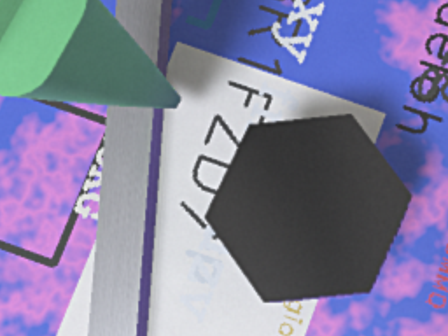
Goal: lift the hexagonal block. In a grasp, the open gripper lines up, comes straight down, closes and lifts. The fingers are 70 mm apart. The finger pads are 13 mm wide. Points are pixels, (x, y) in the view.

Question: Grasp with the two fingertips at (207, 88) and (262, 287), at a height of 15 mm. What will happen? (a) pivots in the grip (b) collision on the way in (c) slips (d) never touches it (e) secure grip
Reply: b
